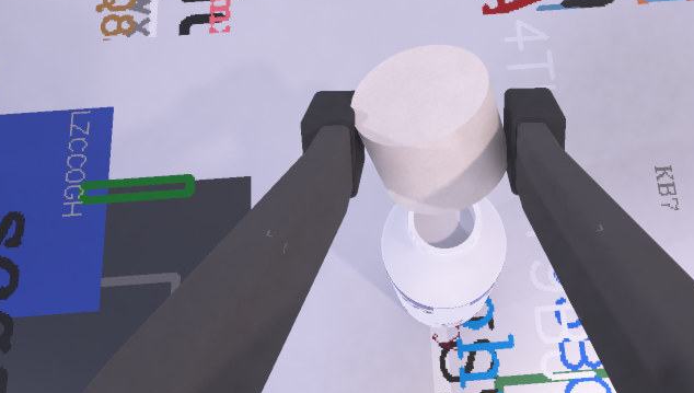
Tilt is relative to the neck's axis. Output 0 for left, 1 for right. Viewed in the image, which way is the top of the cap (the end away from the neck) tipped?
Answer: 0
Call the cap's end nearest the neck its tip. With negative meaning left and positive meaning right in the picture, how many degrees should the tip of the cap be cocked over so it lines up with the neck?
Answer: -15°
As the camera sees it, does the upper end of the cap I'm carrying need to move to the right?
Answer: Yes
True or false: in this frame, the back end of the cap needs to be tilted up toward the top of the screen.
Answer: False
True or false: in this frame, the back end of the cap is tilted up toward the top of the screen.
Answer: True
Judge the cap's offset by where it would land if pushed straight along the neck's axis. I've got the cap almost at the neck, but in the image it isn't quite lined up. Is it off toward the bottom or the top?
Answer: top
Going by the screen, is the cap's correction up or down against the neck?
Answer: The correction is down on the screen.
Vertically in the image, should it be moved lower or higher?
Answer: Lower
